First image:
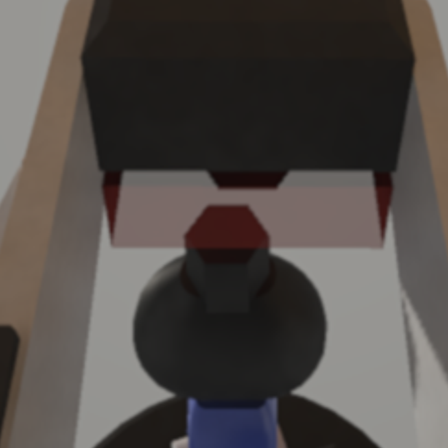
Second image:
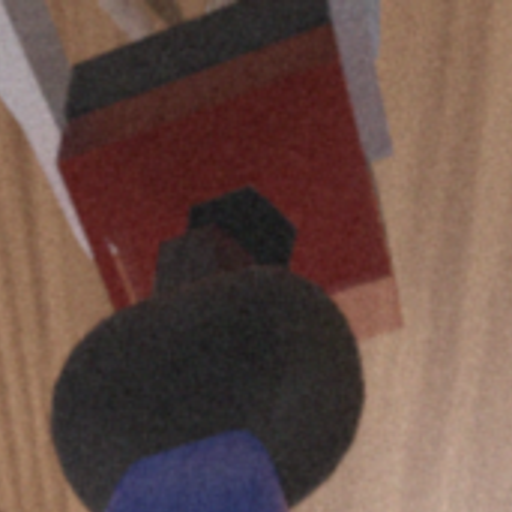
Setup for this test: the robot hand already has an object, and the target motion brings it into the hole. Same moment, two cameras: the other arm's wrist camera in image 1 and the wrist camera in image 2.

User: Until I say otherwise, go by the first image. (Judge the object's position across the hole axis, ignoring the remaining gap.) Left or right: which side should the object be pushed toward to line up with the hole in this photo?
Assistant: right
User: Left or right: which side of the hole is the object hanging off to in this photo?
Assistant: left
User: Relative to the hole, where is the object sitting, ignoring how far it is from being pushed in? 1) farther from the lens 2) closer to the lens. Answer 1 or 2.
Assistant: 2
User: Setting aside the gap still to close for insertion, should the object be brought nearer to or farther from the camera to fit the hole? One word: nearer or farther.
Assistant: farther
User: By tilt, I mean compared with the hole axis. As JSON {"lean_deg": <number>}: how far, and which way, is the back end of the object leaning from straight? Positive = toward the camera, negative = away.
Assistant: {"lean_deg": -2}
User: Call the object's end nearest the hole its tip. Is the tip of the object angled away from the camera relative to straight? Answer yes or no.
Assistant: no
